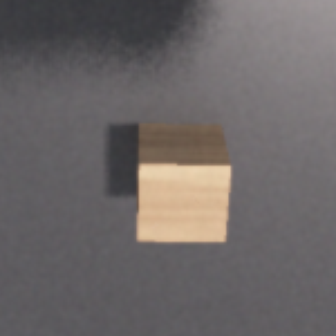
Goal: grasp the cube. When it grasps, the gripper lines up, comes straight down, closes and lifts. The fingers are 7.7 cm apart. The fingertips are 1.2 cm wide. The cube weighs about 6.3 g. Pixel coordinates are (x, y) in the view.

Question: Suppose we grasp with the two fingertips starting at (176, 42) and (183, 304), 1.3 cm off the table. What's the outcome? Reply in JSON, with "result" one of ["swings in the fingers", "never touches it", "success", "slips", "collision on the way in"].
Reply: {"result": "success"}
